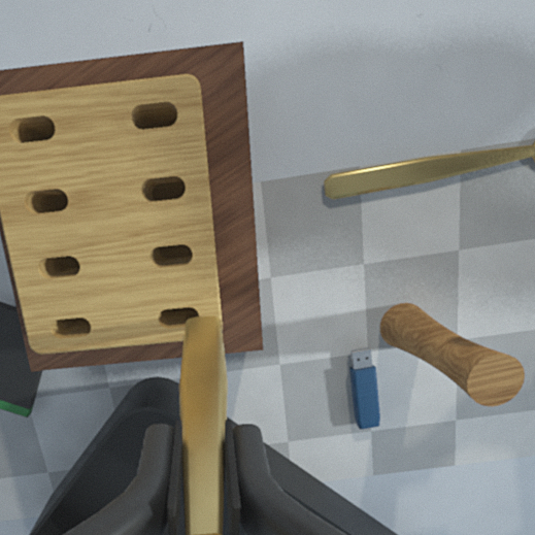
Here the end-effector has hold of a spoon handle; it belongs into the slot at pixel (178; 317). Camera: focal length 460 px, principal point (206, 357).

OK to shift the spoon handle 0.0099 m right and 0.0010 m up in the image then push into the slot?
No. That move goes the wrong way. Tilt the spoon handle's rear end 6° up in the image, pivoting on its leading end. Move the spoon handle 0.0099 m left and 0.0010 m up in the image. Then push it straight in.
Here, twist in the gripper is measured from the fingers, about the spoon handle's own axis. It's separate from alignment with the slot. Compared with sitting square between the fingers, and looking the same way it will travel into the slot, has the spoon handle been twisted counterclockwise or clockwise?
counterclockwise
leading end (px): (203, 320)
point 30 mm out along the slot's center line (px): (172, 337)
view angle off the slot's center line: 13°
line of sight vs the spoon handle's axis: 19°
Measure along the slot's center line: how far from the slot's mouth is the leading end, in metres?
Can't tell exactly from nearly end-on: probably 0.0000 to 0.0140 m. A side view would help.
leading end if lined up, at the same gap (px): (178, 318)
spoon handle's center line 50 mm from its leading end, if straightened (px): (200, 358)
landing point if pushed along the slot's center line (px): (203, 320)
